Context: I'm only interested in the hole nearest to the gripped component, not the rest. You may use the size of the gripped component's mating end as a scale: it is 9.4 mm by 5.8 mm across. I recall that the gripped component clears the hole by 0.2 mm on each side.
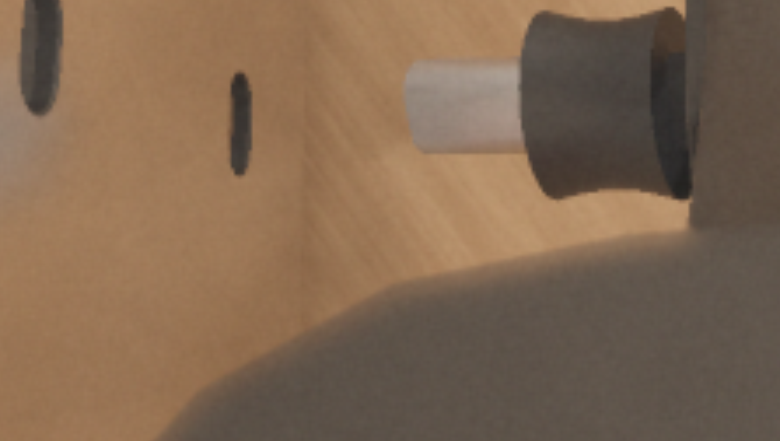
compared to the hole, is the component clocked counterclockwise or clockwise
counterclockwise
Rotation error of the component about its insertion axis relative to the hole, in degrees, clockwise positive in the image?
-32
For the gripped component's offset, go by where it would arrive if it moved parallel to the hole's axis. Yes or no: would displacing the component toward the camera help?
No
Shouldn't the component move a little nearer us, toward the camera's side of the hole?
No
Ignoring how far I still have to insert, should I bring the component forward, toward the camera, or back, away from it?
I should bring it back.
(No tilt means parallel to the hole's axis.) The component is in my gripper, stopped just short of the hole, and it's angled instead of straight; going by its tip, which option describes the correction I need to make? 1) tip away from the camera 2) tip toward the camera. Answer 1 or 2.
2
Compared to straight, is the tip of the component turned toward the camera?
No
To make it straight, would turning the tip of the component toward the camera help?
Yes
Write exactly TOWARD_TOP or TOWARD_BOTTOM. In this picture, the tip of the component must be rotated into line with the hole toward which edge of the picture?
TOWARD_BOTTOM
